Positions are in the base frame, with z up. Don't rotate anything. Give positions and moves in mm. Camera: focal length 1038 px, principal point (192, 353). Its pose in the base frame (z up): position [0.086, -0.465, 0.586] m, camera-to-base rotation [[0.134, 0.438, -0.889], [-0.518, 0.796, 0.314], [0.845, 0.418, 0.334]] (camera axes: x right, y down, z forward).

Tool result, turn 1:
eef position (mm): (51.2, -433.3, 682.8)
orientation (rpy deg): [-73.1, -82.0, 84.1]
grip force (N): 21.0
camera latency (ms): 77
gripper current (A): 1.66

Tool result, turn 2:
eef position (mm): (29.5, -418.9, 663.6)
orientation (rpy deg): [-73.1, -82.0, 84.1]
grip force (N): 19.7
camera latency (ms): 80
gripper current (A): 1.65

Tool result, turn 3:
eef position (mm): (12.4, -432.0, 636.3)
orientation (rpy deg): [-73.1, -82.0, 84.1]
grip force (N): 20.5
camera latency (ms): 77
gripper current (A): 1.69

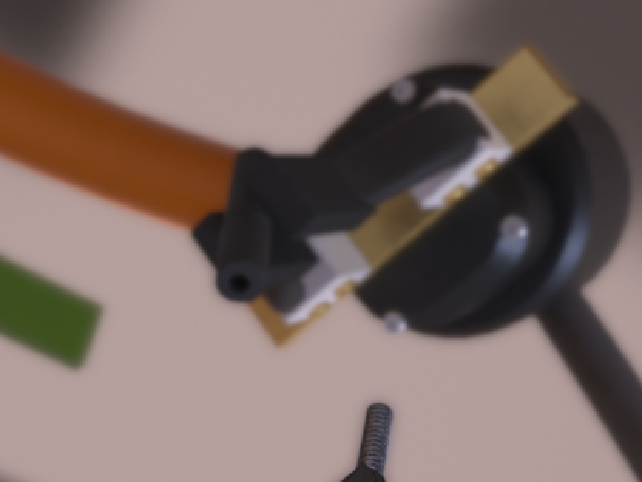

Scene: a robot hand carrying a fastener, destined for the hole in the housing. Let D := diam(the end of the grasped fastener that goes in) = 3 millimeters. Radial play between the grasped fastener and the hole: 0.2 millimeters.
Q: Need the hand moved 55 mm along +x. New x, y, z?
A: (67.4, -432.0, 636.3)
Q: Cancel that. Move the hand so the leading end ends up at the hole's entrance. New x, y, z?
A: (-45.6, -421.8, 637.9)
